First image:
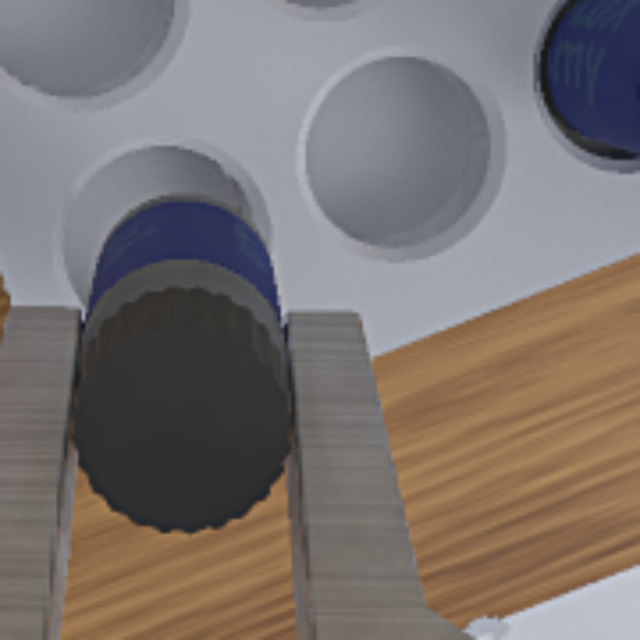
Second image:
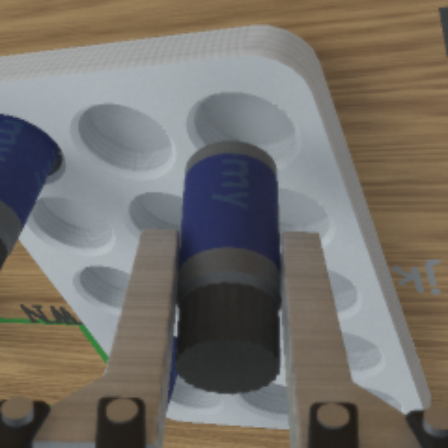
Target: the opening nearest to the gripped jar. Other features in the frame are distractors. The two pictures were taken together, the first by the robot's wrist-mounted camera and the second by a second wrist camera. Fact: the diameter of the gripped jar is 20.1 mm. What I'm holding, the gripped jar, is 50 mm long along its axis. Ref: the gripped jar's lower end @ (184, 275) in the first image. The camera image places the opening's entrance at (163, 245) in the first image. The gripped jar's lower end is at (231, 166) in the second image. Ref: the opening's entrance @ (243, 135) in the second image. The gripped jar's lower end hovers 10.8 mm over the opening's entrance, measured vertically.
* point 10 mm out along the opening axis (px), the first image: (180, 263)
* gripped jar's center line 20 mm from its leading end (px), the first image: (183, 327)
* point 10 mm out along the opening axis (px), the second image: (233, 167)
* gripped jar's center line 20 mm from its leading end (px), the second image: (230, 238)
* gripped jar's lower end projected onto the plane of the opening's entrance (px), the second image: (242, 131)
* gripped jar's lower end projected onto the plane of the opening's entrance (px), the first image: (165, 255)
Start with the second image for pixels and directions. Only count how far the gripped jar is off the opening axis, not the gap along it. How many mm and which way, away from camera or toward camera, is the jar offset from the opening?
1.1 mm toward the camera.
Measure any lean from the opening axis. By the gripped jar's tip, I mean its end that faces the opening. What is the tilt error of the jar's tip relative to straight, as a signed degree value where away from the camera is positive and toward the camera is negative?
+5°
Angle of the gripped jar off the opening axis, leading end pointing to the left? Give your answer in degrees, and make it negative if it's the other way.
12
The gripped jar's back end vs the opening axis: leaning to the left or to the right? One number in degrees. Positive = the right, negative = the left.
12
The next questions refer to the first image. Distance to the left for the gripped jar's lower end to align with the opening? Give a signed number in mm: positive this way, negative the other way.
0.3
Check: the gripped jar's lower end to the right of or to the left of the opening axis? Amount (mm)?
0.3 mm right
